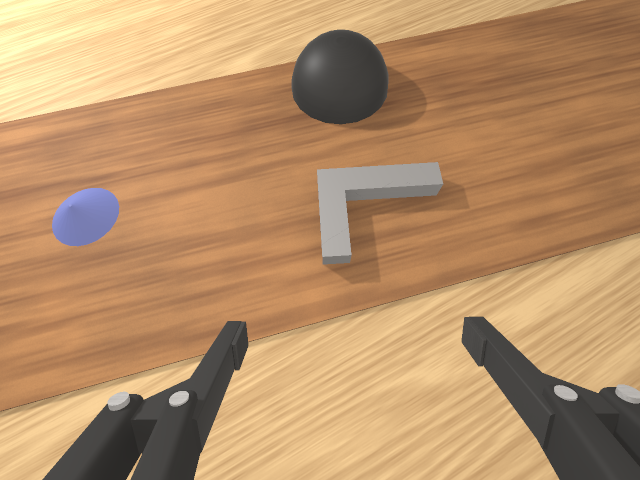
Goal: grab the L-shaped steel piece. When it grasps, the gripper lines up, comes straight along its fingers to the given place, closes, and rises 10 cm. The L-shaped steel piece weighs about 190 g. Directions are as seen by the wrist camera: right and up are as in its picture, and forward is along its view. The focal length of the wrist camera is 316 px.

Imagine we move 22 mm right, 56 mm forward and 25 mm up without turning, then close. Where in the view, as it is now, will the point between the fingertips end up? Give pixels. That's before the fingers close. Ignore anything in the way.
[382, 256]

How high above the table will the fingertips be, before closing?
11 mm

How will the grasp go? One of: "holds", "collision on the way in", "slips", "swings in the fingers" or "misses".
slips
